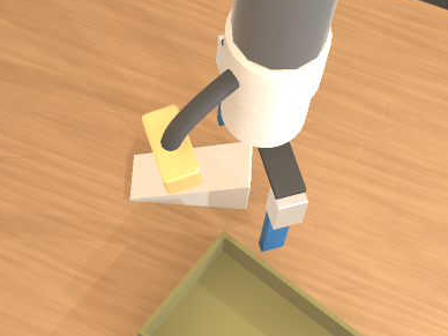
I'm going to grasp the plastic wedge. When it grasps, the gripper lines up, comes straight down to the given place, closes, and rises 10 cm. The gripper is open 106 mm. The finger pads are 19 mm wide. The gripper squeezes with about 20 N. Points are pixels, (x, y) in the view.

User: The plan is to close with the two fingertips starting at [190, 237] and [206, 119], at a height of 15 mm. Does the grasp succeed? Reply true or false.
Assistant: true
